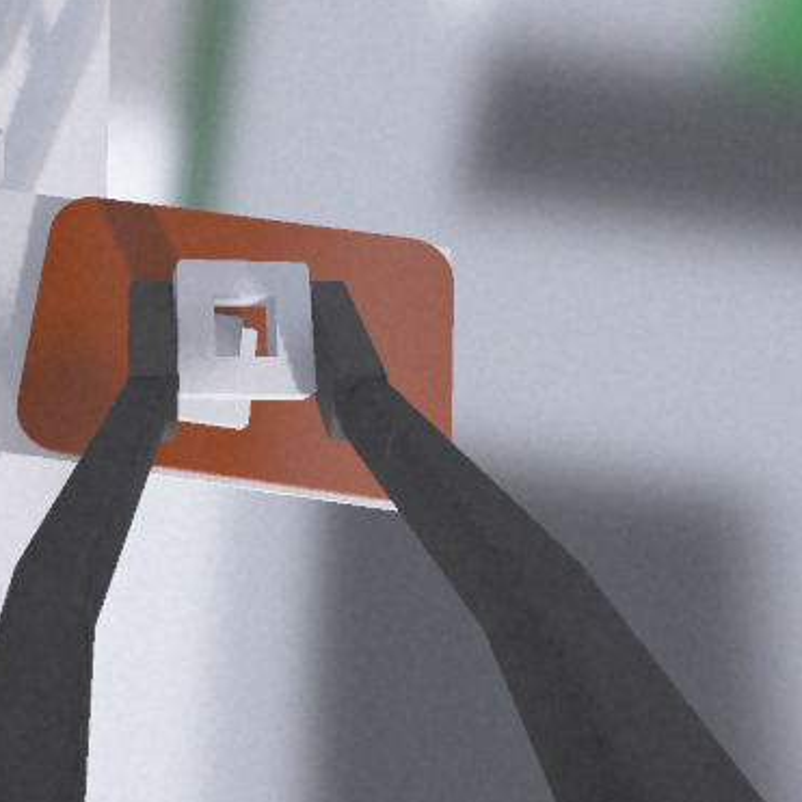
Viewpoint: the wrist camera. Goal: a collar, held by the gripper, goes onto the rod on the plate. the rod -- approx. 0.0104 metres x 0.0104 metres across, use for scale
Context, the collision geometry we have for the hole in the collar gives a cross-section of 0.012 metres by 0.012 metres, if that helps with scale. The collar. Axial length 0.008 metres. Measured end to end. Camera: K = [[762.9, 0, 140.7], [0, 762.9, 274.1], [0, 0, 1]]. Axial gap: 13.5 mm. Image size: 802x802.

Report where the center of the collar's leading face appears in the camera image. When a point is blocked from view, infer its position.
[237, 334]
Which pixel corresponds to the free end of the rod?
[217, 337]
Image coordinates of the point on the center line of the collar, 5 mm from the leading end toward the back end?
[242, 329]
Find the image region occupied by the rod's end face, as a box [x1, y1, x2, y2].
[191, 311, 243, 363]
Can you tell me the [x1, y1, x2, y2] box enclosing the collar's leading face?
[172, 271, 305, 400]
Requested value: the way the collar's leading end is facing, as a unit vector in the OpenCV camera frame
[-0.08, 0.30, 0.95]
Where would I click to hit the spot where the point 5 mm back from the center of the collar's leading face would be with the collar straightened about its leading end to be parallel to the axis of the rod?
[240, 328]
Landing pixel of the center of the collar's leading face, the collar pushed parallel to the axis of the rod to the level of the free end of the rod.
[230, 349]
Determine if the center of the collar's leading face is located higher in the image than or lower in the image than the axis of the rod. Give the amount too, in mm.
2.7 mm lower
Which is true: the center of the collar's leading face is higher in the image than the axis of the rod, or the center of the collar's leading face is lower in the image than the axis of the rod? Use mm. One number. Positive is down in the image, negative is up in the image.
+2.7
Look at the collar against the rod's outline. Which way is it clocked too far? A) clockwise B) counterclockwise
B
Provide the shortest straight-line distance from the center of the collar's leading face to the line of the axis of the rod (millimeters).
3.7
